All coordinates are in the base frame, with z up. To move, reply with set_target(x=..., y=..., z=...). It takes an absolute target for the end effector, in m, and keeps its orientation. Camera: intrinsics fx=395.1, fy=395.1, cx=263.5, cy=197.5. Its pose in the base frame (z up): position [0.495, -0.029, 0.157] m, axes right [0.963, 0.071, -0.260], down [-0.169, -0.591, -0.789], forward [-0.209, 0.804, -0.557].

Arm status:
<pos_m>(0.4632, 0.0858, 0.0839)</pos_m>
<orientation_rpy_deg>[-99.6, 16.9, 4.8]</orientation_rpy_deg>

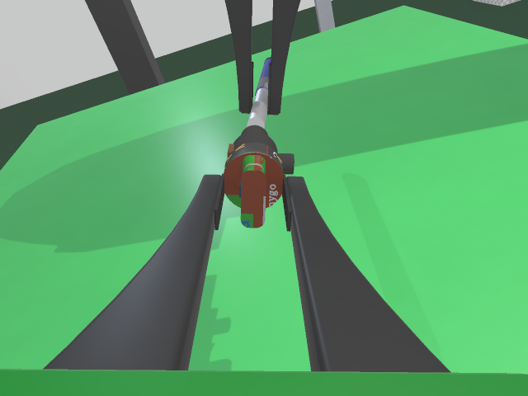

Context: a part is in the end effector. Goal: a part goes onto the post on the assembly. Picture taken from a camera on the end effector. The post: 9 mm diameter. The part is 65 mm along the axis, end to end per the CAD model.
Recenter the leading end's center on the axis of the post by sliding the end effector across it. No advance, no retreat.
set_target(x=0.4619, y=0.0857, z=0.0833)
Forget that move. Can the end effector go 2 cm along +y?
set_target(x=0.4632, y=0.1058, z=0.0839)
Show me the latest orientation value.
[-99.6, 16.9, 4.8]
